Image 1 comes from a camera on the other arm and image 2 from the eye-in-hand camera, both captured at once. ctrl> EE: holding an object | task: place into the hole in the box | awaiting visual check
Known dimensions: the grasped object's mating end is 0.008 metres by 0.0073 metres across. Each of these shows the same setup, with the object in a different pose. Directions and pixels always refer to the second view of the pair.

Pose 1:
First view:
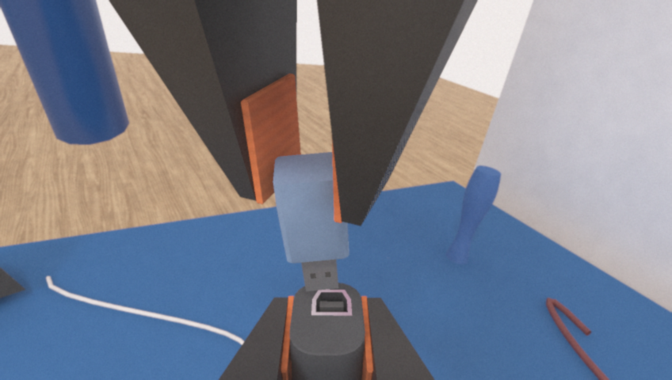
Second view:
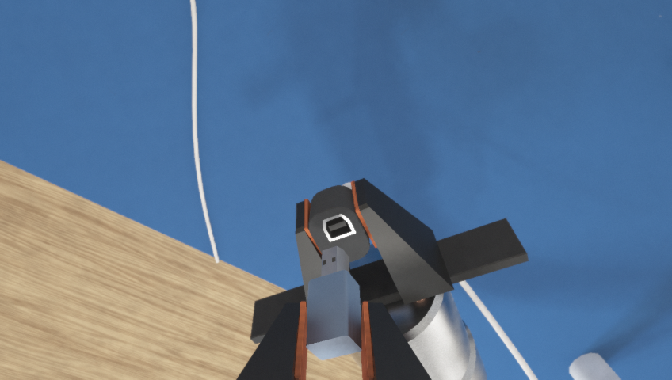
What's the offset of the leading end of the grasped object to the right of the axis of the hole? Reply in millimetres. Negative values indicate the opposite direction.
-1
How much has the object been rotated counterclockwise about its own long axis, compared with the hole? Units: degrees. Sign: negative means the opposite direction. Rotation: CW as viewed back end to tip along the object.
+3

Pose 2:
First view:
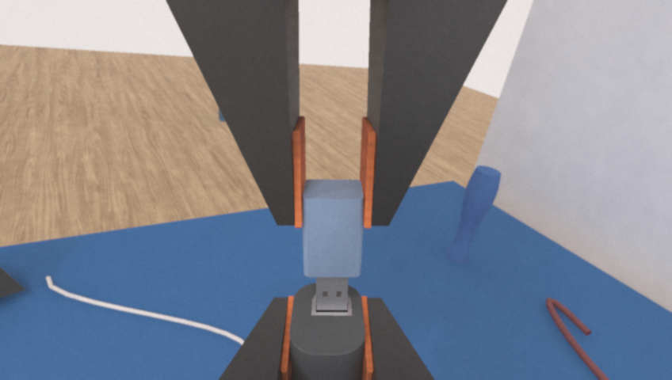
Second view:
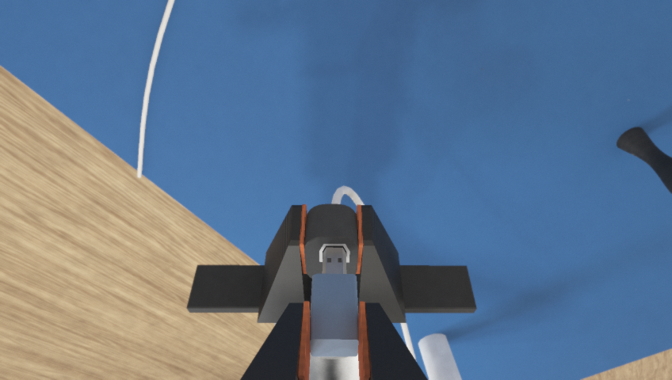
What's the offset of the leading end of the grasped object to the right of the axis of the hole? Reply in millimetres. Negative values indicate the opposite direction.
0
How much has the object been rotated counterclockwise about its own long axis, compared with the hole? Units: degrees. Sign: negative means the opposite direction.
0

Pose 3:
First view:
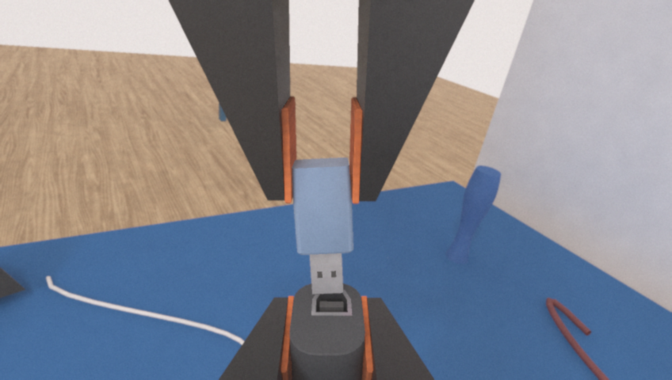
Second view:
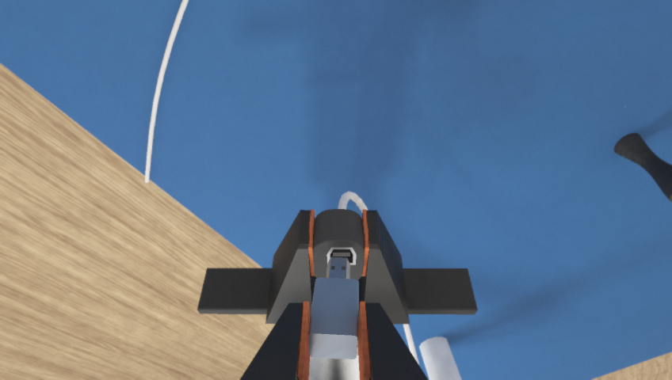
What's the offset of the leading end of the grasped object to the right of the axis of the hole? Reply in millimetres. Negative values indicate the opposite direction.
-1
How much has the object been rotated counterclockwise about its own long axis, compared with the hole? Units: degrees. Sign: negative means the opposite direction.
0

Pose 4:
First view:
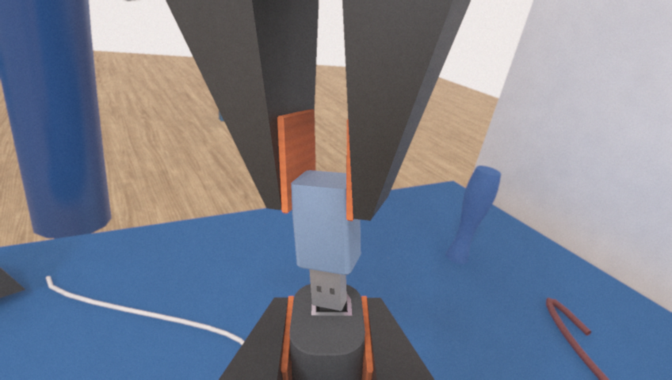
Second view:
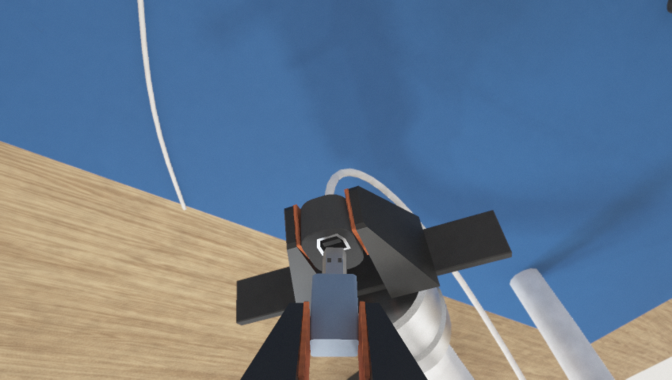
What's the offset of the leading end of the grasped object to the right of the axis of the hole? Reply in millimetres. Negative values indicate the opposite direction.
+1
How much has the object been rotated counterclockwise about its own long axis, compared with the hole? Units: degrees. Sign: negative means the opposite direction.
-20

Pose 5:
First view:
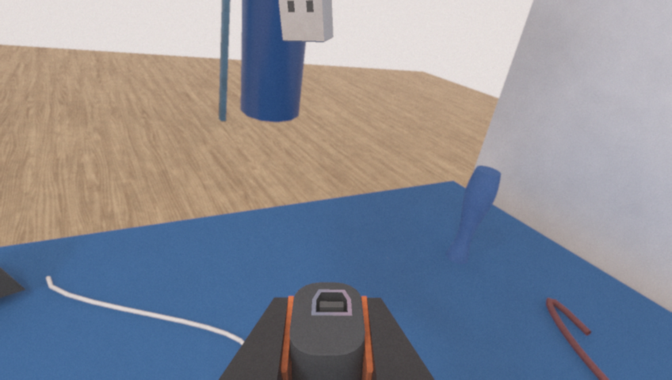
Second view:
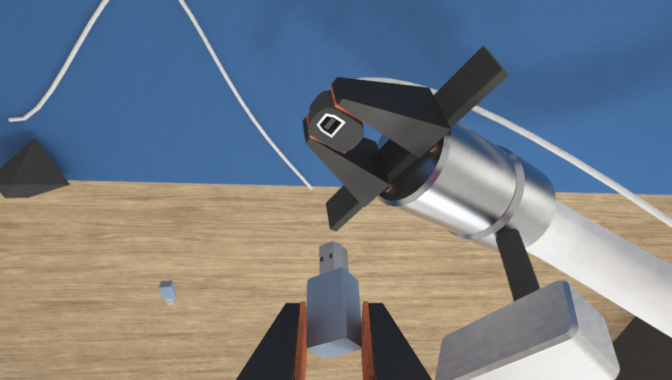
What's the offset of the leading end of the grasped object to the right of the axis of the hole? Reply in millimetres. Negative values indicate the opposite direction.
+1
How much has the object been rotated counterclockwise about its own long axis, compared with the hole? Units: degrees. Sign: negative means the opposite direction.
-22

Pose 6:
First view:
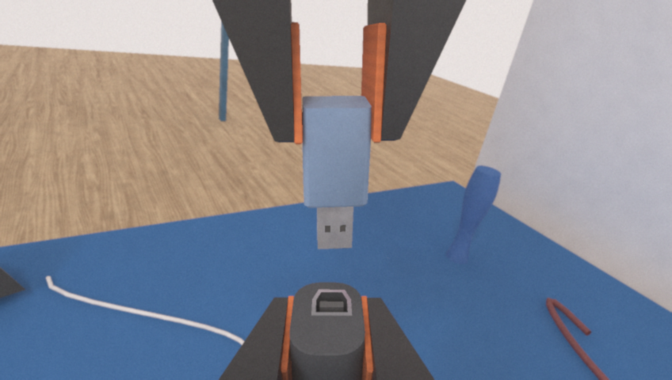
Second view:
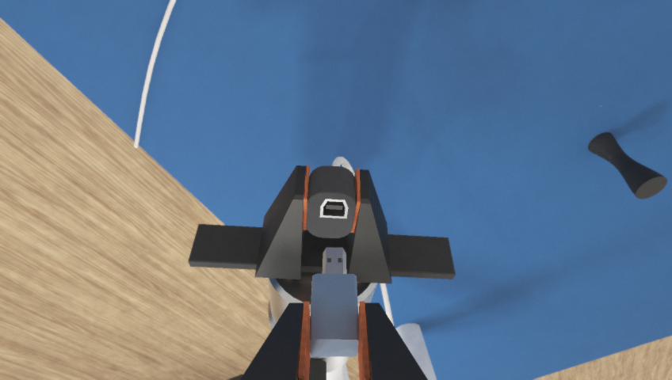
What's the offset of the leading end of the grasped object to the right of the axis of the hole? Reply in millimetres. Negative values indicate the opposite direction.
0
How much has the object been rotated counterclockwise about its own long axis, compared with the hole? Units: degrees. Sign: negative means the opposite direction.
+4
